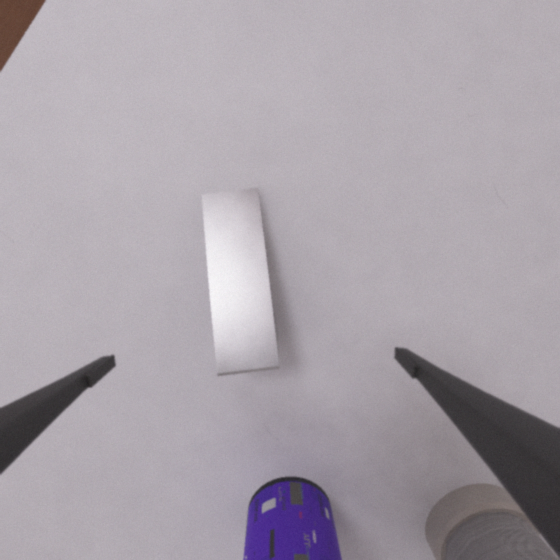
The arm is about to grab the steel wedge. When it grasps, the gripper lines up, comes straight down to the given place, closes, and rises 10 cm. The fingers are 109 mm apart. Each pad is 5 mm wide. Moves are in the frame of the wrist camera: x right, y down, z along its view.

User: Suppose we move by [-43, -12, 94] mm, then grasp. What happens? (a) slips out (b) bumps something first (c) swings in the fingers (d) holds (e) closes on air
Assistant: d

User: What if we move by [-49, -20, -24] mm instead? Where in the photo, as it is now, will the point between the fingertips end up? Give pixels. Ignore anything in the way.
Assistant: [89, 310]

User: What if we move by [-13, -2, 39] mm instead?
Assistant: [237, 332]

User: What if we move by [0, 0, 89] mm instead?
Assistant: [266, 322]

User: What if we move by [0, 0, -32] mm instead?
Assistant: [246, 386]

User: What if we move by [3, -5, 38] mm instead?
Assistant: [267, 328]

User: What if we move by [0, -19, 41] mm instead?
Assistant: [262, 299]

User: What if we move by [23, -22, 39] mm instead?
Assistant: [305, 294]

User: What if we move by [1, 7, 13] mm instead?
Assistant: [261, 364]
